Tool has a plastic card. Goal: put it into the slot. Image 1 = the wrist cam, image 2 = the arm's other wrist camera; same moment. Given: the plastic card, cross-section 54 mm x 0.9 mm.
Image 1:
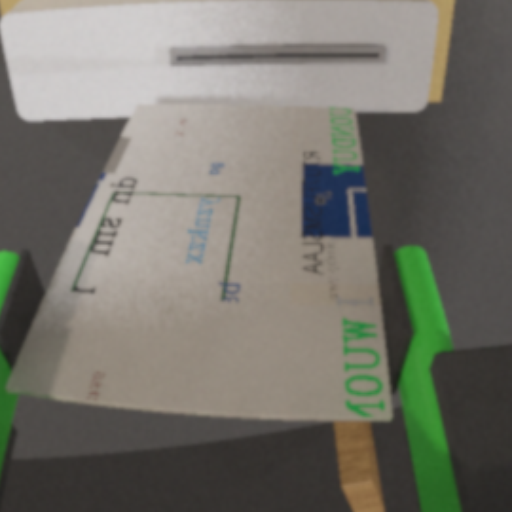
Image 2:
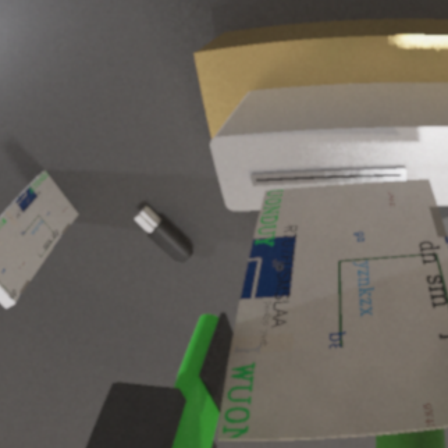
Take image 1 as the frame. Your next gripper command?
Tilt the plastic card's back end 5 deg right, pivoting on its tip. Move the plastic card 9.3 mm right and 6.3 mm to the near side. Then slide it straight in.
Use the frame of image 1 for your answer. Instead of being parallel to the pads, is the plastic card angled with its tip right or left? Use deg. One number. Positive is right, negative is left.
5
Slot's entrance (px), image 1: (278, 55)
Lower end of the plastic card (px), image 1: (244, 106)
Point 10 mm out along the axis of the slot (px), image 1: (280, 71)
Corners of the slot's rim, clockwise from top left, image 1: (180, 55), (375, 53), (375, 57), (180, 60)
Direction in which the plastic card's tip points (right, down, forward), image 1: [0.05, -0.56, 0.83]
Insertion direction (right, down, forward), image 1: [-0.03, -0.56, 0.83]
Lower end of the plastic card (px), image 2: (346, 184)
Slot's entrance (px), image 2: (326, 177)
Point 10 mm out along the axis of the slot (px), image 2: (323, 191)
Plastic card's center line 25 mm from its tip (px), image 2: (347, 231)
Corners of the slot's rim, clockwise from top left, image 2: (258, 178), (398, 173), (398, 176), (259, 181)
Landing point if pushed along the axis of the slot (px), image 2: (350, 160)
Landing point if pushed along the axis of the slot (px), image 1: (244, 78)
